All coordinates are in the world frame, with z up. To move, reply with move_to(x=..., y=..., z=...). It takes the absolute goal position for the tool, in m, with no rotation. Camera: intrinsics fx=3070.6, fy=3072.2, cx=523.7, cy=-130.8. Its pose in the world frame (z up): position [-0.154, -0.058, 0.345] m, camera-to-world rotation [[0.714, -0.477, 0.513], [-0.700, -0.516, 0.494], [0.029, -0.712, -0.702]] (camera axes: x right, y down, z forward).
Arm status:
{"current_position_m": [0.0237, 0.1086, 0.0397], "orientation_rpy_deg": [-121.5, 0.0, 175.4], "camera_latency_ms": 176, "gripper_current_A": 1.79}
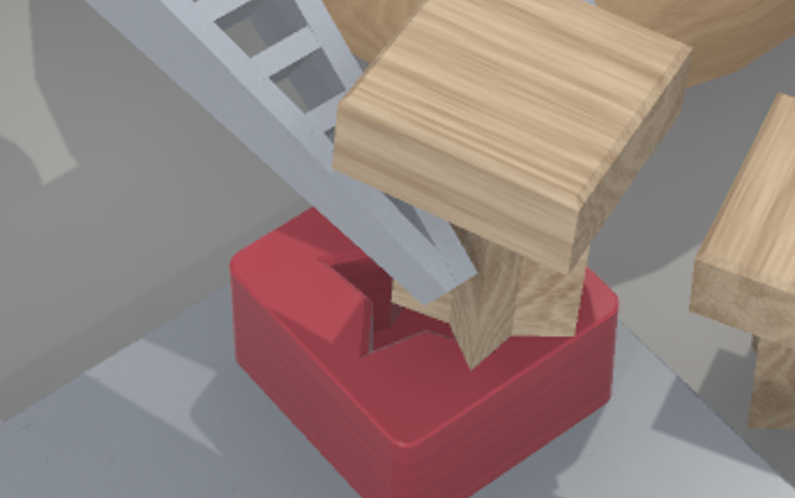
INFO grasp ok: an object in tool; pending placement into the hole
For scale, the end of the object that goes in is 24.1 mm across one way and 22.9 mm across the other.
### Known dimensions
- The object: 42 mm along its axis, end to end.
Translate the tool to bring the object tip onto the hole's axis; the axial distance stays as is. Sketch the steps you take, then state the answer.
Now at [0.0237, 0.1086, 0.0397]
Move by [-0.0030, 0.0089, 0.0000]
x: 0.0237 - 0.0030 = 0.0207
y: 0.1086 + 0.0089 = 0.1175
z: 0.0397 + 0.0000 = 0.0397
Answer: move_to(x=0.0207, y=0.1175, z=0.0397)
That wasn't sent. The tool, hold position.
move_to(x=0.0237, y=0.1086, z=0.0397)
